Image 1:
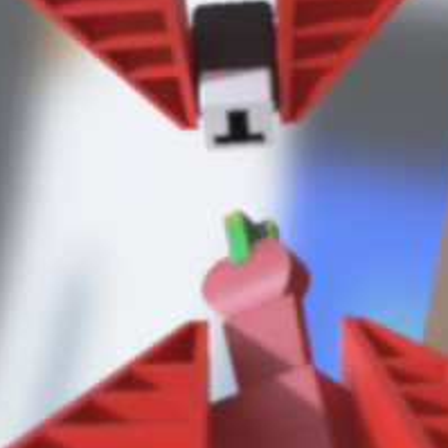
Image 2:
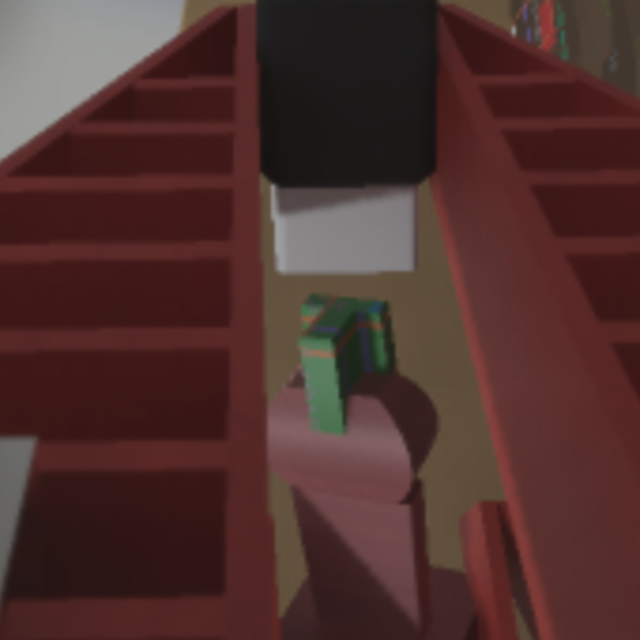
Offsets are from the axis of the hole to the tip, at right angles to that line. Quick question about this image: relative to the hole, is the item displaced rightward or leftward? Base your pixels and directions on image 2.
It's displaced leftward.
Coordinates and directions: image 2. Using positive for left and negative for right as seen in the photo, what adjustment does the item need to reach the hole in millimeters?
-0.9 mm
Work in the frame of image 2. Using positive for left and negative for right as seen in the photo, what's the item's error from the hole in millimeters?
+0.9 mm
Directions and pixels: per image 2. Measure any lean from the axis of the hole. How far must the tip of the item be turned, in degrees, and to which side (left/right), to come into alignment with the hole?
7 degrees, right
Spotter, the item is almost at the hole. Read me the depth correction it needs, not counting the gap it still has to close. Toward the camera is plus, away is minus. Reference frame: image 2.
+10.5 mm
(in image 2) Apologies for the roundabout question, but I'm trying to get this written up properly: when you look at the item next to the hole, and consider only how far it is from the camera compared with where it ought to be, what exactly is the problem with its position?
It's too far from the camera
